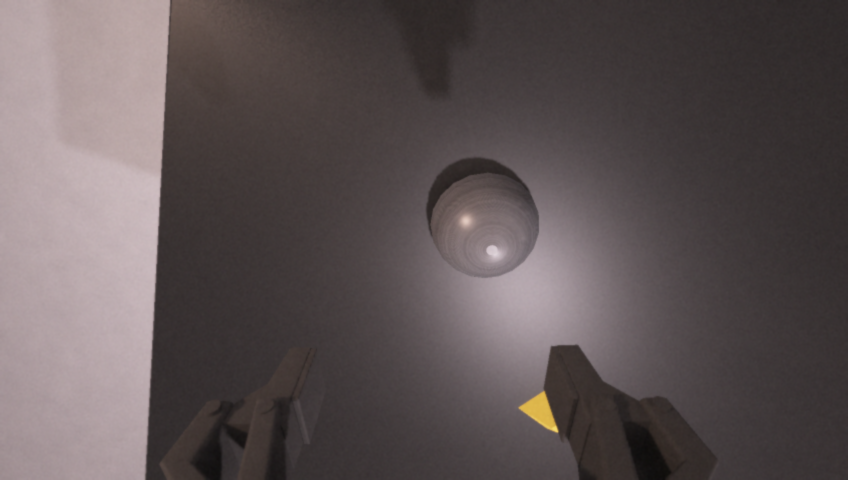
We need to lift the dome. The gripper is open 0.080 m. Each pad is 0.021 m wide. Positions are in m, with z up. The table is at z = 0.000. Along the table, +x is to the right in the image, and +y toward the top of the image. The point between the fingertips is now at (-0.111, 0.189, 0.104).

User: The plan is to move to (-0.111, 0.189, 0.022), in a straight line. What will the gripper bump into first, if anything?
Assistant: The dome

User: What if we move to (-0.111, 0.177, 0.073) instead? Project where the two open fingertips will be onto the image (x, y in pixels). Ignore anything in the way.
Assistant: (343, 335) and (522, 333)

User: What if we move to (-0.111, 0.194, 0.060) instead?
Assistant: (345, 288) and (520, 285)
